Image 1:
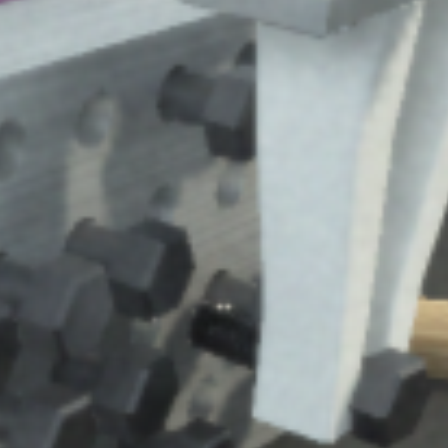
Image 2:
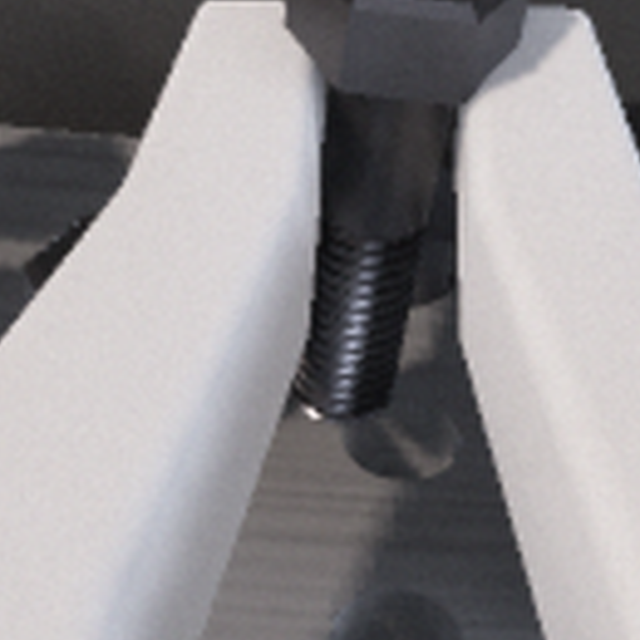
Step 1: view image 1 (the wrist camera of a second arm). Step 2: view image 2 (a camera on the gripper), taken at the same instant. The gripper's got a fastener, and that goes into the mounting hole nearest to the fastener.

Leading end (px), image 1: [201, 323]
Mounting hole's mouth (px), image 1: [145, 329]
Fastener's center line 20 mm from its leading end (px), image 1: [309, 366]
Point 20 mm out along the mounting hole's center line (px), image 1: [256, 369]
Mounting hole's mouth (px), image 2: [401, 436]
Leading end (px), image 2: [338, 388]
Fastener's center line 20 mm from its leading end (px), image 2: [376, 177]
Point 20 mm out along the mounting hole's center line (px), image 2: [424, 244]
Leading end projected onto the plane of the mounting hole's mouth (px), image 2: [334, 449]
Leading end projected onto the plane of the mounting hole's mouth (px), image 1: [164, 310]
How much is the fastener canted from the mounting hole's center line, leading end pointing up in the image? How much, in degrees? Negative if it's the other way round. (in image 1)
2
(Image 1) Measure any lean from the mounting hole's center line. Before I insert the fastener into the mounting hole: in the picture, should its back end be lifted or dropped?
Lifted
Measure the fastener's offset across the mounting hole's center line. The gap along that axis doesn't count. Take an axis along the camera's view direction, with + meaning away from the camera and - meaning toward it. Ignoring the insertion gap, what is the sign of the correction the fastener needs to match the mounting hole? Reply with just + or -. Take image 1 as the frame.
-
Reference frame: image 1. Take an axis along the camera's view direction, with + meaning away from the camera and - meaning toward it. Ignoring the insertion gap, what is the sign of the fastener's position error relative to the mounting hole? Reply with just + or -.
+
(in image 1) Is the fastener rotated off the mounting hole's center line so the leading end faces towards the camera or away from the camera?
Away
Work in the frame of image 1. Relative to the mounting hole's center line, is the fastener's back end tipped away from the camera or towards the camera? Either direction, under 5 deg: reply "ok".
ok
